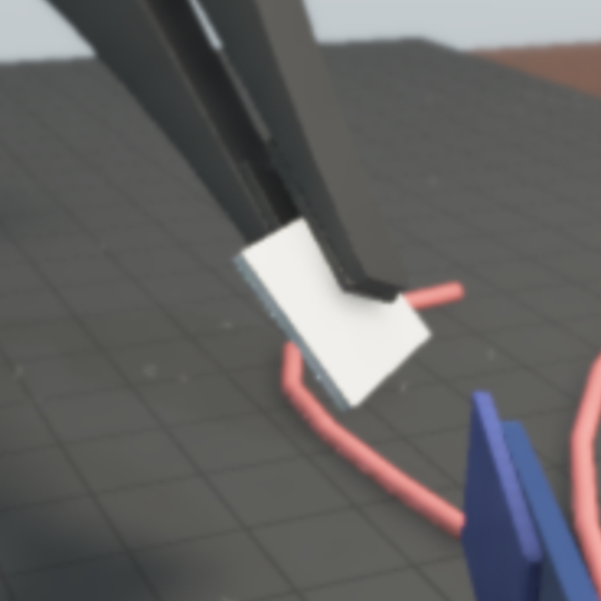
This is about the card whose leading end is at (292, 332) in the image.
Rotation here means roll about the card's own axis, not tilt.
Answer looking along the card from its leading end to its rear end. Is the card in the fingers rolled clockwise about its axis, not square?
yes
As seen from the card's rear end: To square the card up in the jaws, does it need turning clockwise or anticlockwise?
clockwise
